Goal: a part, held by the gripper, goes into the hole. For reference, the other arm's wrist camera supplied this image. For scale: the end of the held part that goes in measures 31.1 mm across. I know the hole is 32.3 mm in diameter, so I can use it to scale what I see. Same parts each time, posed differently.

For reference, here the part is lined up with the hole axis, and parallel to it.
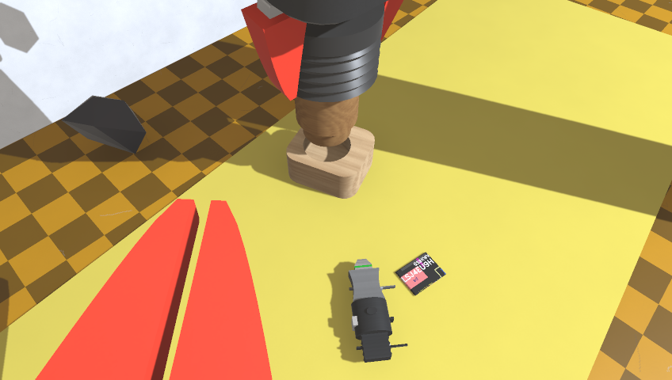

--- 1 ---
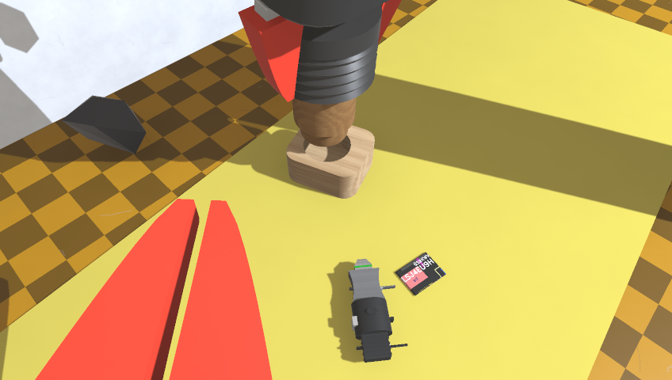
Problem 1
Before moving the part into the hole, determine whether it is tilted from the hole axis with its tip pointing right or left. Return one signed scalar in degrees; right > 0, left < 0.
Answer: 0
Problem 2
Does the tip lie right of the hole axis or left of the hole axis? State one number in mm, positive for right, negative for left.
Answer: -1.8
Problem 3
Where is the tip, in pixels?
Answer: (324, 130)
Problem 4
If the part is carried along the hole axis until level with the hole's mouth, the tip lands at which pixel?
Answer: (324, 142)

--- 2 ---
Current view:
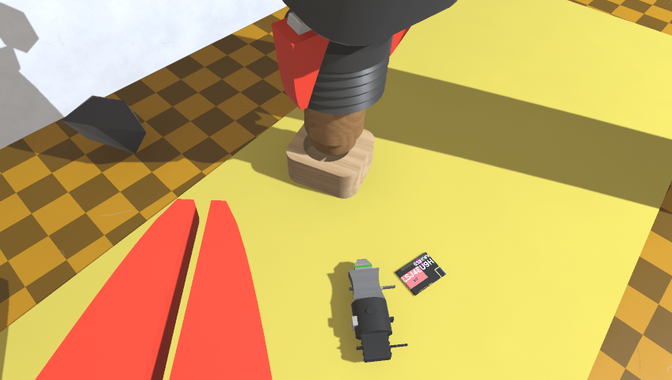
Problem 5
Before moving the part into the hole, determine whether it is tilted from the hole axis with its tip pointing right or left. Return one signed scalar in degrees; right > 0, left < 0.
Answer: -2
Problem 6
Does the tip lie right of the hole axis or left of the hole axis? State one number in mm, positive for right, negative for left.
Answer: 4.2
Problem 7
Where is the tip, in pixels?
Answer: (333, 139)
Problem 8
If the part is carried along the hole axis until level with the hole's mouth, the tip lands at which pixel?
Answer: (333, 140)

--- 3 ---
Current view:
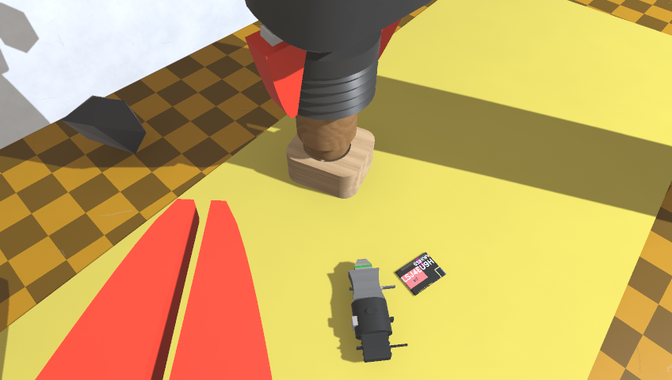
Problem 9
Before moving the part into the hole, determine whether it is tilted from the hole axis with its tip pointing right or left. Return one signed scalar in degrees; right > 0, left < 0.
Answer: 0
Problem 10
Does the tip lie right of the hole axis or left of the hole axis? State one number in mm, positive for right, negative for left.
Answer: -0.2
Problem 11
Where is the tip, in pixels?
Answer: (326, 143)
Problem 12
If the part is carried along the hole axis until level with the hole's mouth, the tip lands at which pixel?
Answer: (326, 144)

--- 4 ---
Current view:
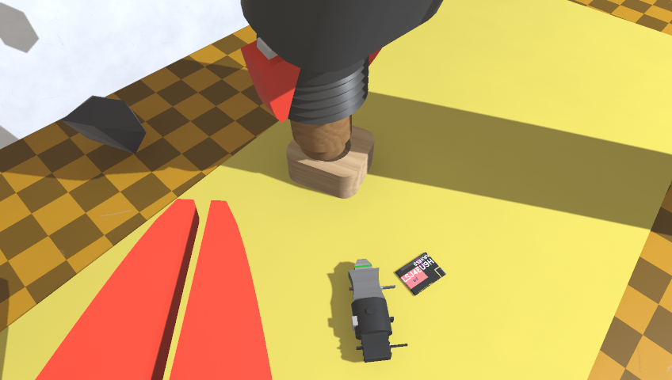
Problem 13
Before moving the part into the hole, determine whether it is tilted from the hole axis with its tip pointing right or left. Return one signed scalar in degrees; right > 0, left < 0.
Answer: 3
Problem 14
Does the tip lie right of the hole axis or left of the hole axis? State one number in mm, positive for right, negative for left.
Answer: -2.5
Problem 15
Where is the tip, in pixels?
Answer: (323, 143)
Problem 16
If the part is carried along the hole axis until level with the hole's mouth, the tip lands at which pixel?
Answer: (323, 145)
